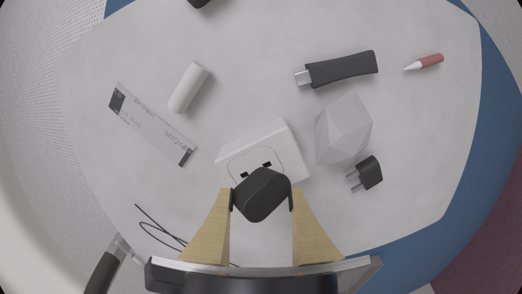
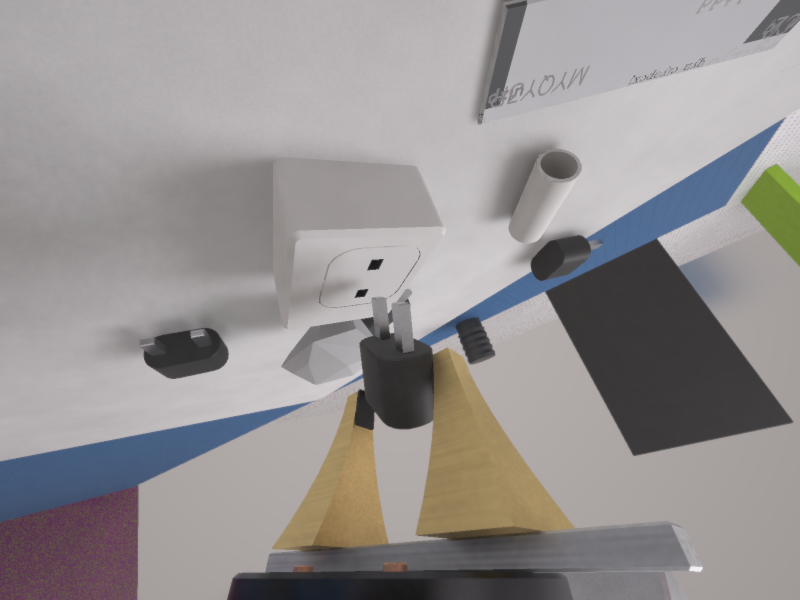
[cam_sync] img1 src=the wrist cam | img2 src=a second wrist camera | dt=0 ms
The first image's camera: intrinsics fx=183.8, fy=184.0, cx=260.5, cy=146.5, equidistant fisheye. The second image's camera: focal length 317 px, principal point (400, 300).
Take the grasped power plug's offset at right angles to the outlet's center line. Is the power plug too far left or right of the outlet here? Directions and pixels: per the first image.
left
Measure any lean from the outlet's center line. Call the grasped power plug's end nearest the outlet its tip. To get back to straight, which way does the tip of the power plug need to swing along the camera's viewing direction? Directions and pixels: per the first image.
Toward the camera
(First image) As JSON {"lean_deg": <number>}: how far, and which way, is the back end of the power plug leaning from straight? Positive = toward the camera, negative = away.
{"lean_deg": 20.3}
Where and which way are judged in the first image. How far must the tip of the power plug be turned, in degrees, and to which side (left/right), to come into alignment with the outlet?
25.4 degrees, right
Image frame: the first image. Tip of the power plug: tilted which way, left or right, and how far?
25.4° to the left
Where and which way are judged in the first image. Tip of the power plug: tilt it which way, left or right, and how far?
25.4° to the right
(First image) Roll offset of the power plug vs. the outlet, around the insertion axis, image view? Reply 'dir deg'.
ccw 3.8
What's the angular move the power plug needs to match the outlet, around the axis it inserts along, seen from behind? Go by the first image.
3.8 degrees clockwise
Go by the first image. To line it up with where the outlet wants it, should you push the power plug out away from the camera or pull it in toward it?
Pull in
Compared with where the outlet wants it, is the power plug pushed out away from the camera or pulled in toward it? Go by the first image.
Pushed out
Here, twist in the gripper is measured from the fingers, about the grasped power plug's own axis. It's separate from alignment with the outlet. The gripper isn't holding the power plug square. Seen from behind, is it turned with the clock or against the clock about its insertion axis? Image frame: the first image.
It's turned against the clock.
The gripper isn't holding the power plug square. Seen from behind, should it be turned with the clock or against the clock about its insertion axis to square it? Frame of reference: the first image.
It should be turned with the clock.
